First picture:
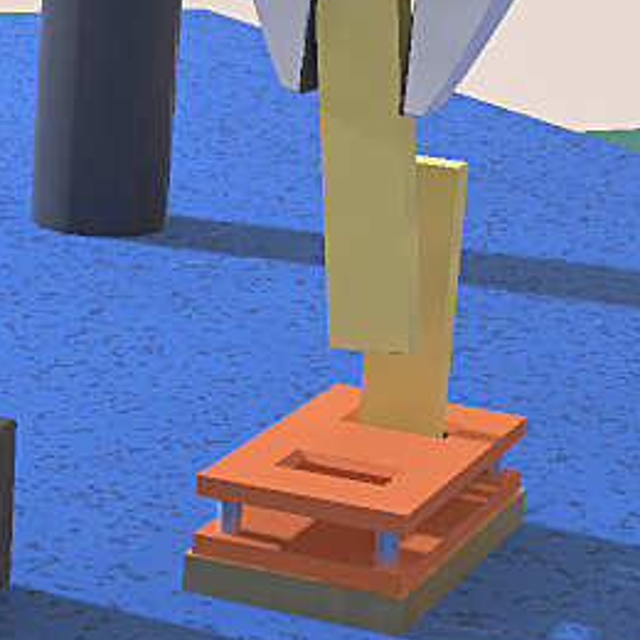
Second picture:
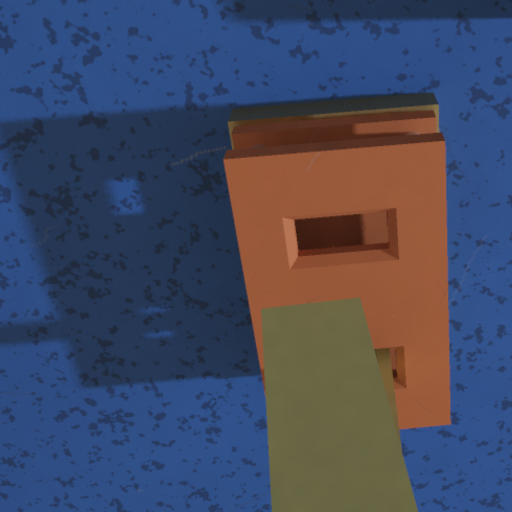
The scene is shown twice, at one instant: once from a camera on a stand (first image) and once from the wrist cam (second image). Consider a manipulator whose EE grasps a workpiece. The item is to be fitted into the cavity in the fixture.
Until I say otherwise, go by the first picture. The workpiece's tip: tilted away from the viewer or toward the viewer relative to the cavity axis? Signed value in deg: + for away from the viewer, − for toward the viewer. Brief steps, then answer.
If it were straight, the workpiece would be seen about 75° from end-on
It's seen about 77° from end-on
Its back end leans 77 - 75 = 2° away from the viewer, so its tip points toward the viewer
=> -2

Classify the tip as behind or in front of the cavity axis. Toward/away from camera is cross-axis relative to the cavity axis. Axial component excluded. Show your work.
The first picture: tip at (374, 348), cavity at (340, 467)
The second picture: tip at (311, 317), cavity at (342, 239)
Let g be the gap along the axis, d the offset away from the first picture's camera, and s the offset to the right in the first picture
s ≈ 5.0 mm
In the first picture it looks 24.5 mm out along the axis: 0.95 g + 0.3 d = 24.5
In the second picture it looks 13.6 mm out along the axis: 0.54 g + 0.78 d + 0.32 s = 13.6
Solving: g = 26.8 mm, d = -3.2 mm
=> In front

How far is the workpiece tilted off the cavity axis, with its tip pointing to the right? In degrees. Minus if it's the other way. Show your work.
Tip at (374, 348)
50 mm back along its center line: (366, 100)
If it were straight, that would be at (395, 102)
The difference has a component of 29.1 px to the left
At about 5.1 px/mm, that's 29.1 / 5.1 = 5.7 mm
Its back end leans asin(5.7 / 50) = 7° that way, so its tip points to the right
=> 7

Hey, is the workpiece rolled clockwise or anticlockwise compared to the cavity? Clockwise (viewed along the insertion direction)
Clockwise

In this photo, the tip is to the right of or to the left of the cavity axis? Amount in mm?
Right, 5.0 mm

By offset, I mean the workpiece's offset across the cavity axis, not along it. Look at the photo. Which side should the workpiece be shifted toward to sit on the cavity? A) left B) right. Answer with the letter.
A

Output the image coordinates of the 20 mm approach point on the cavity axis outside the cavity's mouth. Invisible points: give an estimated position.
(347, 373)

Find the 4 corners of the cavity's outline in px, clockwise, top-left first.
(285, 464), (302, 452), (394, 469), (378, 482)

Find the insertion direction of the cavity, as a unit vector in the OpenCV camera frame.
[-0.06, 0.95, 0.31]

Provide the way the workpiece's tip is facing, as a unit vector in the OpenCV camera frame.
[0.05, 0.96, 0.26]

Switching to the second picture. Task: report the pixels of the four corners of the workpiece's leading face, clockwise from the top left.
(260, 307), (359, 296), (360, 326), (263, 338)

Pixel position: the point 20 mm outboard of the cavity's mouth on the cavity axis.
(344, 297)

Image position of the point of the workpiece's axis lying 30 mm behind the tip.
(333, 456)

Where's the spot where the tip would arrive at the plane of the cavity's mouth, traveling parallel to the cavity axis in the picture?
(314, 235)

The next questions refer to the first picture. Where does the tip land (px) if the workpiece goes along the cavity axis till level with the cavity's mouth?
(364, 474)

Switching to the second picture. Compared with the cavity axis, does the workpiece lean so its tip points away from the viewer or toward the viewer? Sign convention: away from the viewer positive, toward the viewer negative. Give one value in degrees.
0

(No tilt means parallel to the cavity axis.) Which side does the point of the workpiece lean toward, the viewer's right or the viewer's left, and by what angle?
The viewer's left, 7°

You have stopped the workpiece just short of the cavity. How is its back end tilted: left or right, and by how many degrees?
Right, 7°
